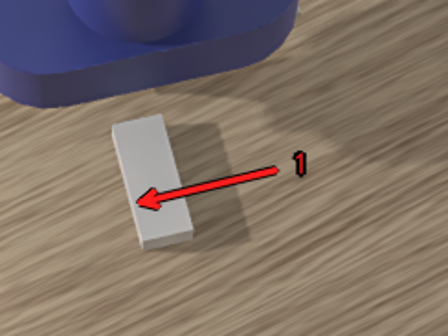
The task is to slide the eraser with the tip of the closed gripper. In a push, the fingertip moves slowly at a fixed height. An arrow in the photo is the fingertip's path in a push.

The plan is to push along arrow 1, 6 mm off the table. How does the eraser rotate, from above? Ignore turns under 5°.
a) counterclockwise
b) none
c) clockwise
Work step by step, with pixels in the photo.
The push goes from (275, 170) to (141, 202).
In the photo, it goes mostly left.
The center of mass is at (152, 182).
The push's line passes below the center of mass.
Pushing left, below the center of mass, turns it clockwise.
Answer: c
